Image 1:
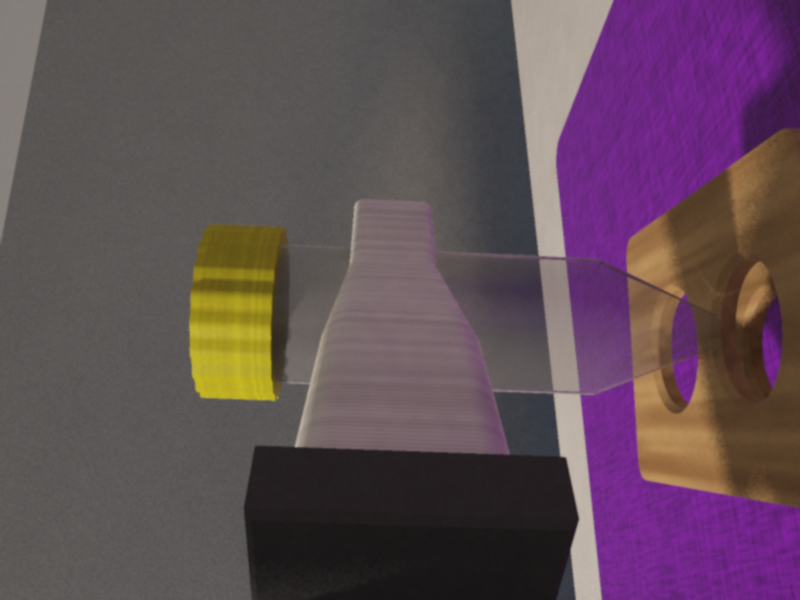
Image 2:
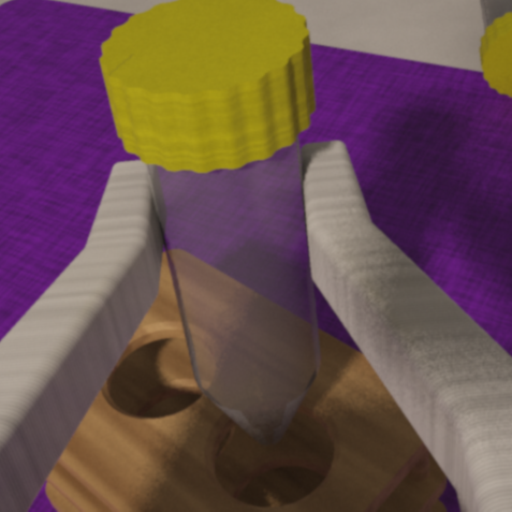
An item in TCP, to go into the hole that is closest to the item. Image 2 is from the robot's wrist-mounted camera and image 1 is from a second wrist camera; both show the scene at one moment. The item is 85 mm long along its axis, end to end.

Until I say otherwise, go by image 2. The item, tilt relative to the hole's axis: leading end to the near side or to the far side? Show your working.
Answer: If it were straight, the item would be seen about 36° from end-on
It's seen about 38° from end-on
Its back end leans 38 - 36 = 2° to the far side, so its leading end points to the near side
So: Near side

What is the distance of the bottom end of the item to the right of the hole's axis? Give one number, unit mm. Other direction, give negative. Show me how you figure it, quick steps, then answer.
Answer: Leading end at x=268, y=433, hole at x=271, y=447
Gap along the axis ≈ 5.1 mm
Pushed straight in, it lands at x=272, y=448
Its miss has a component of 0.2 px right
Scale that way ≈ 5.13 px/mm
Offset = 0.2 / 5.13 = 0.0 mm
So: 0.0
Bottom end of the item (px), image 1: x=714, y=331
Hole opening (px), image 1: x=743, y=330
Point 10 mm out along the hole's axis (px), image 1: x=685, y=331
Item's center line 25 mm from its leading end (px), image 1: x=567, y=325
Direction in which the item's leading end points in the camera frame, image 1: [1.00, 0.04, 0.04]
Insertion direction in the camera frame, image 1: [1.00, -0.01, 0.04]
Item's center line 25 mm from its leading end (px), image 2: x=253, y=343
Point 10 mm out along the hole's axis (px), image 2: x=264, y=416
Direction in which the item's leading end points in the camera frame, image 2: [0.12, 0.79, 0.60]
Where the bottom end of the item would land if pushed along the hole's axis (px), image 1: x=743, y=331

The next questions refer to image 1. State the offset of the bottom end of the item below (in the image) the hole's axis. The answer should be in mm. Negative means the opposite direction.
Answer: 0.1
